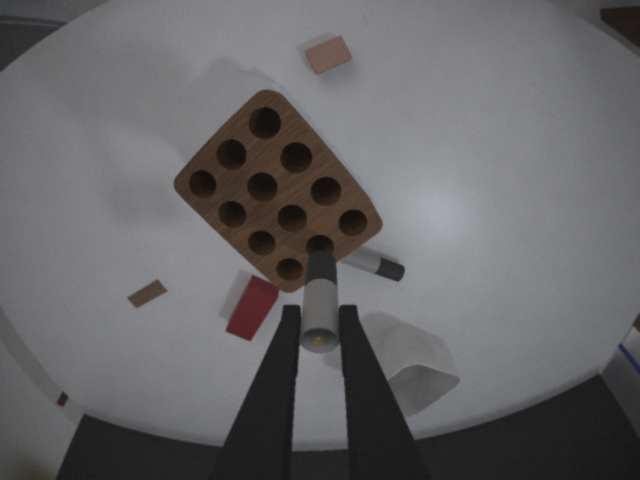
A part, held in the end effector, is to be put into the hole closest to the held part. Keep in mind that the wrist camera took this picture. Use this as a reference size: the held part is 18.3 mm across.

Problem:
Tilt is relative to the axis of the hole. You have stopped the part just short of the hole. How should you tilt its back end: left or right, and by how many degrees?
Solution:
Right, 3°
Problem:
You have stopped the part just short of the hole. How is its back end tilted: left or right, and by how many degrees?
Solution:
Left, 3°
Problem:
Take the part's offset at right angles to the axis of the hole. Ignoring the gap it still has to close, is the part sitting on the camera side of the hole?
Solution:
No
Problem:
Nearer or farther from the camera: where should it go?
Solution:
nearer
